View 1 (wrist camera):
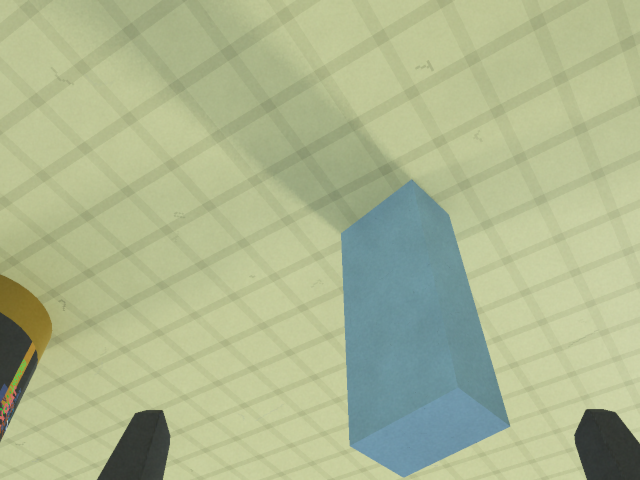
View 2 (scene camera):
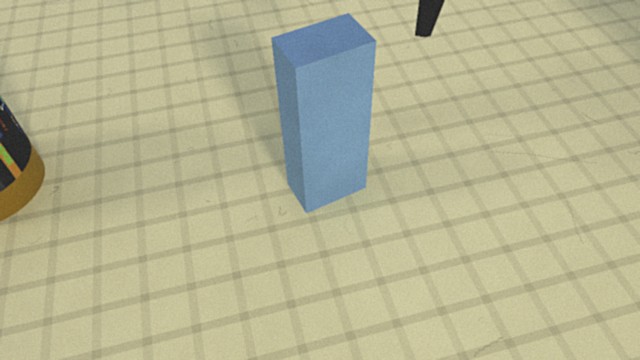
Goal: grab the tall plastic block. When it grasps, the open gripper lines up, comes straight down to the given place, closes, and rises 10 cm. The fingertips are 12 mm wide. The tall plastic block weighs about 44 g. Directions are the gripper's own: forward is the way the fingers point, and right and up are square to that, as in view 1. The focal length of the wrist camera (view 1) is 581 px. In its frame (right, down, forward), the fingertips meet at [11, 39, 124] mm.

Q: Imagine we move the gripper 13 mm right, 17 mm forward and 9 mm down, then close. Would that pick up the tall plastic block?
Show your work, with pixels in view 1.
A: Open fingertips: [238, 385] and [597, 384]
Their height above the table: 67 mm
Way in: clear.
The fingers overlap it by 14 mm from their tips.
Width at the pads: 35 mm
Once gripped, the pads press on it head-on.
Weight: about 44 g
Center of mass: [408, 309], 1 mm horizontally from the middle of where it's gripped
The pads can hold that.
Answer: Yes

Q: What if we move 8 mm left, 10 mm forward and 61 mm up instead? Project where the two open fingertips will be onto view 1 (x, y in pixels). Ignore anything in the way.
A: [64, 149] and [605, 146]

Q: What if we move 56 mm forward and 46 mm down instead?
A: [225, 360] and [485, 359]

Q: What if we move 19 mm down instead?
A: [180, 470] and [557, 470]
